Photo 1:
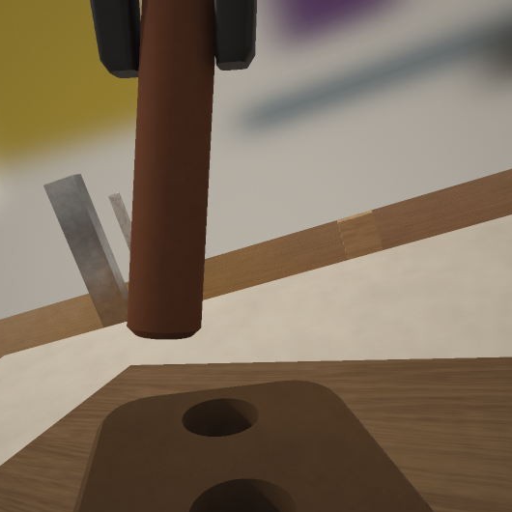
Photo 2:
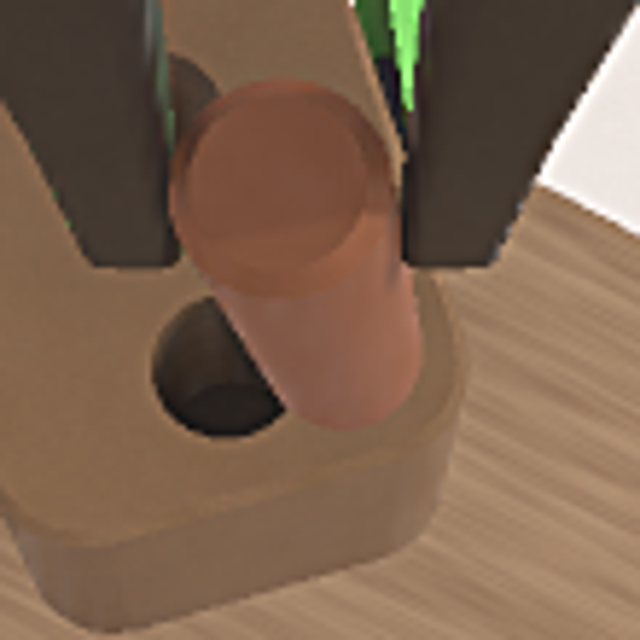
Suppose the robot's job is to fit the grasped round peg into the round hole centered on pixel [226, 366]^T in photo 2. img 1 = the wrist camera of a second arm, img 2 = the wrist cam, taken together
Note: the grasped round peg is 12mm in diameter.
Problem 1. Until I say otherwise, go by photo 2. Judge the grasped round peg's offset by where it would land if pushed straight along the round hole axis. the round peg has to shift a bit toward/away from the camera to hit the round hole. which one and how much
away, 3.0 mm
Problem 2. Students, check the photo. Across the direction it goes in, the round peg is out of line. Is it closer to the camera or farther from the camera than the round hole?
Closer
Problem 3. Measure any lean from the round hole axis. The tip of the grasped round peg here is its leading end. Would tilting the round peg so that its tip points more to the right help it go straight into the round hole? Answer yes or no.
no
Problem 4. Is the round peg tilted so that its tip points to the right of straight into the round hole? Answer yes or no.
yes
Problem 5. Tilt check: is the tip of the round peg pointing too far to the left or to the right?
right
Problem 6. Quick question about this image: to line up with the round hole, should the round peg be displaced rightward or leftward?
It should be displaced leftward.
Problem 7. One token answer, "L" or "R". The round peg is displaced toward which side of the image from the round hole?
R
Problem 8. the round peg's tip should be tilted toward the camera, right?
yes
